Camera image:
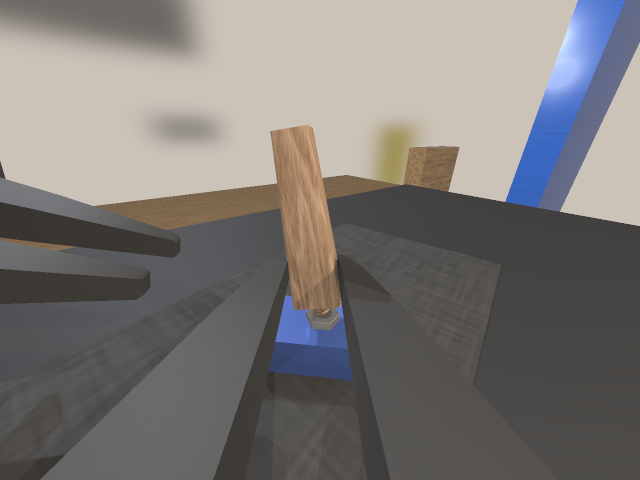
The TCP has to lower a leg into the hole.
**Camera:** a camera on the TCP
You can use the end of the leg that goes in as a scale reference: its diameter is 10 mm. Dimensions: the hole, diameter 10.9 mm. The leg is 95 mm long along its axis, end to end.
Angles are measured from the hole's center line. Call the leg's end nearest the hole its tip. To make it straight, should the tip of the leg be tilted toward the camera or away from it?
The tip should be tilted 4° away from the camera.
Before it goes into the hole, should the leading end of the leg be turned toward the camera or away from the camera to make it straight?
away
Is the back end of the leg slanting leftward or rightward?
It slants leftward.
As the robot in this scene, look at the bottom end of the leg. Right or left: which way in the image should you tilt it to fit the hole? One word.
left
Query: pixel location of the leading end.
(321, 309)
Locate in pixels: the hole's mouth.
(323, 312)
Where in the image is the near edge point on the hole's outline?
(322, 318)
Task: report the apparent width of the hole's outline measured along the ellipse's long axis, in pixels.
18 px
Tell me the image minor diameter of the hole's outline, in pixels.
12 px
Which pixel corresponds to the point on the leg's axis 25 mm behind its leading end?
(315, 271)
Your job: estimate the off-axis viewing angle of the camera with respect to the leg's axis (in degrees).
54°
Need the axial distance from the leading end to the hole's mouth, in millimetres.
2.9 mm
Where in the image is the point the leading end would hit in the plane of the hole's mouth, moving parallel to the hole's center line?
(321, 313)
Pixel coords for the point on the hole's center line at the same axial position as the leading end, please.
(323, 308)
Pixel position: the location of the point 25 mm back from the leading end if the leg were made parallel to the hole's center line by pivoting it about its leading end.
(322, 273)
